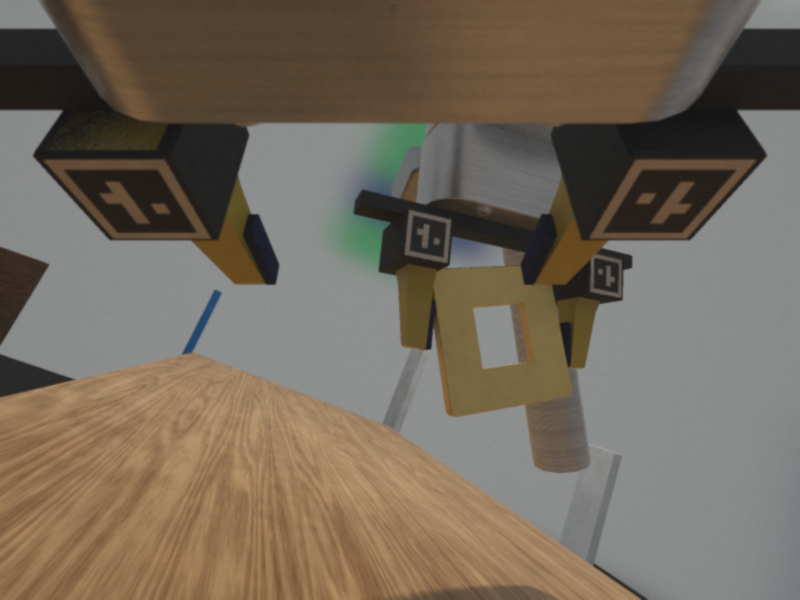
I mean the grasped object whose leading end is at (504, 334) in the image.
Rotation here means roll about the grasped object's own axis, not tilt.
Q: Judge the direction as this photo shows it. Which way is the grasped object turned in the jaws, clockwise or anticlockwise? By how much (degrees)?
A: 12.6° anticlockwise
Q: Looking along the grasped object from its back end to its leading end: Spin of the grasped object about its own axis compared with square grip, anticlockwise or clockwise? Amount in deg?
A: 12.6° clockwise
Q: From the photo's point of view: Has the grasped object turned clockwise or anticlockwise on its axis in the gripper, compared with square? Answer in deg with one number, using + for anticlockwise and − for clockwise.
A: 12.6
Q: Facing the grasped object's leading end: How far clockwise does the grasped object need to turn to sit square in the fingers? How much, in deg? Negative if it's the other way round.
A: 12.6
